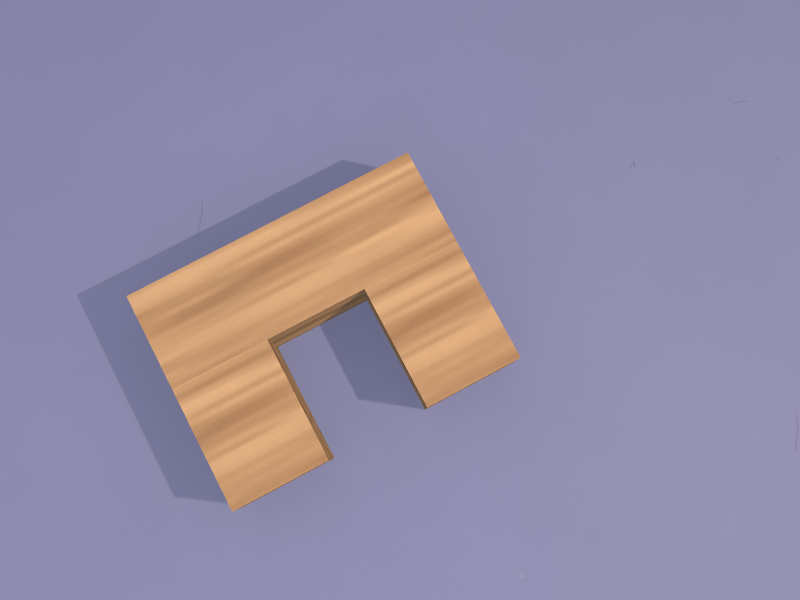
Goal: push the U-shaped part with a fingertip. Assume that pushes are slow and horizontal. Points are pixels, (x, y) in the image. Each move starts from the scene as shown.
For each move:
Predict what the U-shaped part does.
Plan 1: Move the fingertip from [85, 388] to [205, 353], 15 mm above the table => It slides along with almost no turn.
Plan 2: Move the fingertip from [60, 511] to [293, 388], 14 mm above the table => It slides, and turns counterclockwise by about 10° (seen from above).
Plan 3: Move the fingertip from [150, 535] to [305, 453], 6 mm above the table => It slides, and turns counterclockwise by about 20° (seen from above).
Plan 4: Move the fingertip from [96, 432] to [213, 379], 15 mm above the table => It slides along with almost no turn.
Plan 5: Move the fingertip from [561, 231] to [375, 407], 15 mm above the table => It slides, and turns clockwise by about 40° (seen from above).
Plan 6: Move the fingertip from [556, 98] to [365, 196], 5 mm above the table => It slides, and turns counterclockwise by about 10° (seen from above).
